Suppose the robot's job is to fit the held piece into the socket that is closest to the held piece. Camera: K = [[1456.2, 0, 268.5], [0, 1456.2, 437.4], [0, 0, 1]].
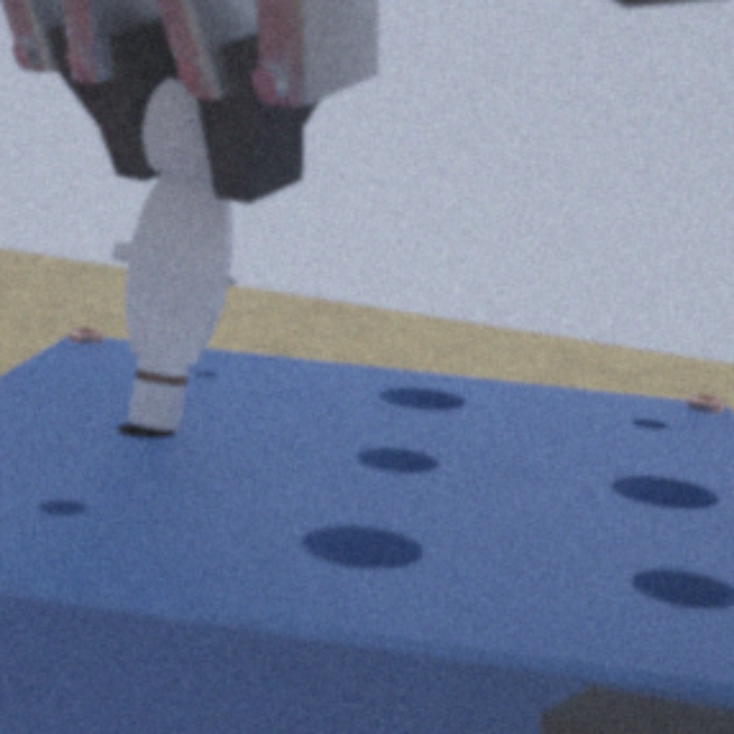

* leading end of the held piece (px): (153, 424)
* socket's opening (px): (146, 430)
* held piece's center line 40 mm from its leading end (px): (198, 149)
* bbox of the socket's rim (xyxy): [117, 422, 174, 438]
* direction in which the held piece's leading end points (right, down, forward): [-0.17, 0.98, 0.13]
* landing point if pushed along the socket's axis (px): (153, 429)

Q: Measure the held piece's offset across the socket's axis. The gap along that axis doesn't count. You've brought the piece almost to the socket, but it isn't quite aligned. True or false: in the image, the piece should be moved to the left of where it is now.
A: True

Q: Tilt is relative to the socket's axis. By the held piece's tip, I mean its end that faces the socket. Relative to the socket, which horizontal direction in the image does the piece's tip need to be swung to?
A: Right

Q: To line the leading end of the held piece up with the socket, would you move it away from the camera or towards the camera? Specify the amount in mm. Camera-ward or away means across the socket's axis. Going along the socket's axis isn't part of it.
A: towards, 0.6 mm

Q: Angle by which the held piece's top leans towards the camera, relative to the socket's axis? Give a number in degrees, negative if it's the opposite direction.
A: -8

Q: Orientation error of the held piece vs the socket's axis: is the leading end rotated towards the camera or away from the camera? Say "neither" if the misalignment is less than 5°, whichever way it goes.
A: towards
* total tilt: 10°
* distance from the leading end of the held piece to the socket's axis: 1.2 mm
